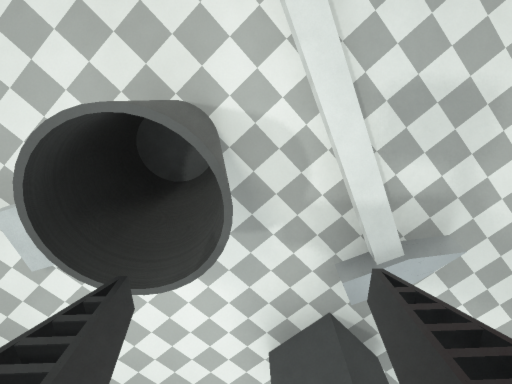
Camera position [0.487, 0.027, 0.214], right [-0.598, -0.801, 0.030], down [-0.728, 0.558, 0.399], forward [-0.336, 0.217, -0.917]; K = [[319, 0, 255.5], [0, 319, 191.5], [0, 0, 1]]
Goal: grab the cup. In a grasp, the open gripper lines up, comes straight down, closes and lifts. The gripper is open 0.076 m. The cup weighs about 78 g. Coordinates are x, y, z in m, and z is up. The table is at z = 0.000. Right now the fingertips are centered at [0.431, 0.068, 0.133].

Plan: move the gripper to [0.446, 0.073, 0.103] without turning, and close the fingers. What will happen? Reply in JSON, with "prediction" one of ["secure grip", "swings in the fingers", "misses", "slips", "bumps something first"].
{"prediction": "misses"}
